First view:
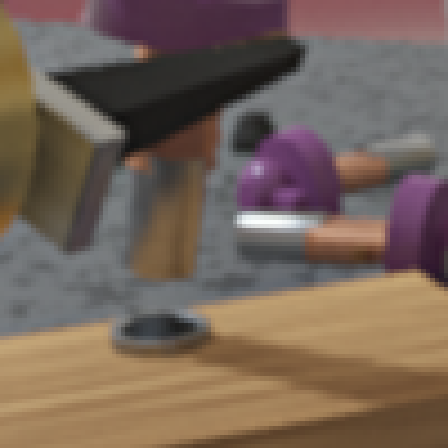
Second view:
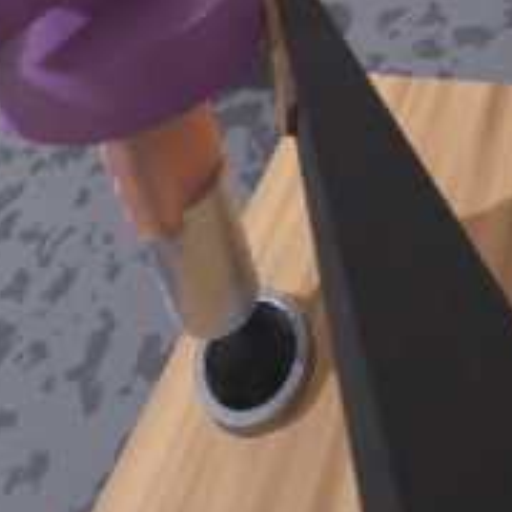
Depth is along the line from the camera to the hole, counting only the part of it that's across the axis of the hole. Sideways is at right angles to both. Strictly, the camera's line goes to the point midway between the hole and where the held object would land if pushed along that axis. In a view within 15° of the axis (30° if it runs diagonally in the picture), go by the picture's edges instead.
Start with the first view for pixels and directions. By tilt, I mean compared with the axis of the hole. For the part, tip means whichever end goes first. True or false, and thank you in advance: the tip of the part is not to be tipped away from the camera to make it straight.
True
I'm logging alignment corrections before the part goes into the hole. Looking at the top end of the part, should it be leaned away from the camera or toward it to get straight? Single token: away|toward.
away
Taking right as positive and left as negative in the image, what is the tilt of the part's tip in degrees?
-11°
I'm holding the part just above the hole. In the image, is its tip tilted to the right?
No
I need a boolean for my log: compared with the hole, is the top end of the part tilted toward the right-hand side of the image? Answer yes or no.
yes
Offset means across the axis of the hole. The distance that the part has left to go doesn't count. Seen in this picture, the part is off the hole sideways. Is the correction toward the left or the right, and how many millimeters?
Toward the left, 1.1 mm
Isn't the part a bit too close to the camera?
No
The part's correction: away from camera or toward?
Toward the camera.
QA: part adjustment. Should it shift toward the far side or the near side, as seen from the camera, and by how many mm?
Near side, 1.2 mm
